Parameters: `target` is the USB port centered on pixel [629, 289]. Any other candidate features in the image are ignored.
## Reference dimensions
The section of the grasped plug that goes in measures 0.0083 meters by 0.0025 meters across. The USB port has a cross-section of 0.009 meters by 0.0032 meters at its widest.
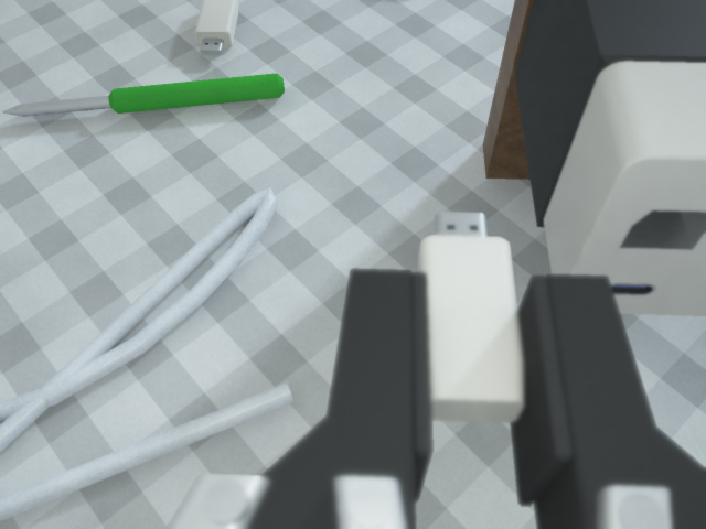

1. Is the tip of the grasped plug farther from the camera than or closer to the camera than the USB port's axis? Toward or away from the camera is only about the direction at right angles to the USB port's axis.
closer
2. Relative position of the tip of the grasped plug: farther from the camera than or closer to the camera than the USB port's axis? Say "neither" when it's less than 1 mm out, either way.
closer
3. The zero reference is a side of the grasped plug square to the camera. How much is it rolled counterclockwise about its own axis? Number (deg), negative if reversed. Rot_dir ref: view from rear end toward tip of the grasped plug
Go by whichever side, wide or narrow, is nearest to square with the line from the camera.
-10
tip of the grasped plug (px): (460, 216)
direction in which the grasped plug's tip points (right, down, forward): [0.04, -0.83, 0.56]
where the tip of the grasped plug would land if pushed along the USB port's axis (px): (458, 191)
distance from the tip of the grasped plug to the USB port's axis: 48.0 mm
